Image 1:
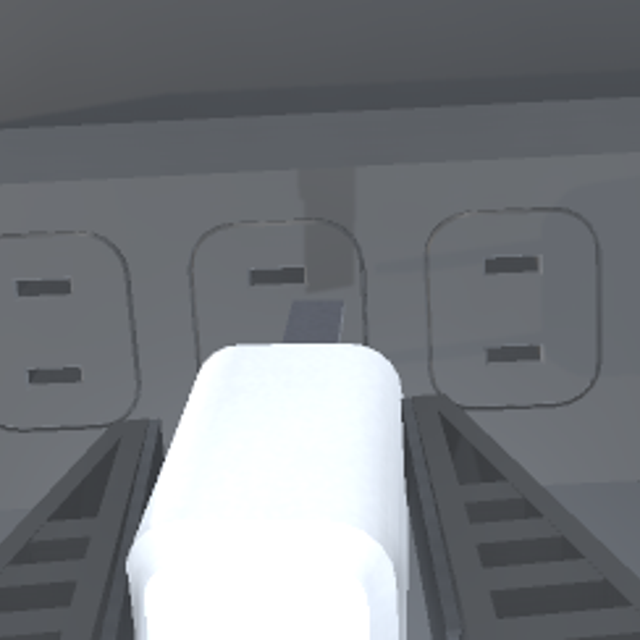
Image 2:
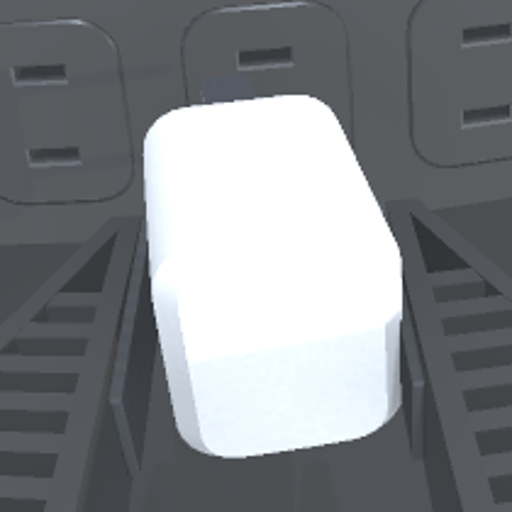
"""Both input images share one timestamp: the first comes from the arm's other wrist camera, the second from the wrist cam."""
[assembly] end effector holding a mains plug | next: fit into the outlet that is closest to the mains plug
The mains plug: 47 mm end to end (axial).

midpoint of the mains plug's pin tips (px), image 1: (322, 351)
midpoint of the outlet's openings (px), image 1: (280, 322)
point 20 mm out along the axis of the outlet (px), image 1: (268, 415)
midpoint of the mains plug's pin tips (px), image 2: (228, 123)
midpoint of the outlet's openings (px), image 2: (268, 100)
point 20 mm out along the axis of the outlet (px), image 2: (281, 176)
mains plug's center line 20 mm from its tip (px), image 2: (248, 204)
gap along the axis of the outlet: 7 mm
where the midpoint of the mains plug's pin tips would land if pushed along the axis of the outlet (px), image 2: (227, 101)
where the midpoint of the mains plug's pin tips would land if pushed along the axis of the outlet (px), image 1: (323, 324)
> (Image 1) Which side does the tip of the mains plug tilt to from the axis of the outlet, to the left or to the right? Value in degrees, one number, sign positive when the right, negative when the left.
4
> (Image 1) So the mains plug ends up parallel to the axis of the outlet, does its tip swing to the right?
no
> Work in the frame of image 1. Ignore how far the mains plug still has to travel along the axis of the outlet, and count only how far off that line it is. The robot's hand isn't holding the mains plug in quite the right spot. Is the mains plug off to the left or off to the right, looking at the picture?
It's off to the right.
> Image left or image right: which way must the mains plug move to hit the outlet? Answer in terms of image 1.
Image left
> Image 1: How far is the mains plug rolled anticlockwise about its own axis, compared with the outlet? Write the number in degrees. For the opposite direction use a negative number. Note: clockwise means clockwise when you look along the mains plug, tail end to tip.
0
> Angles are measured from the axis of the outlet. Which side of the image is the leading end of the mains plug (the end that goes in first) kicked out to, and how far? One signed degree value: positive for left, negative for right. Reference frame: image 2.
4°
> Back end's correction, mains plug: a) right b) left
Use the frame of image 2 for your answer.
b
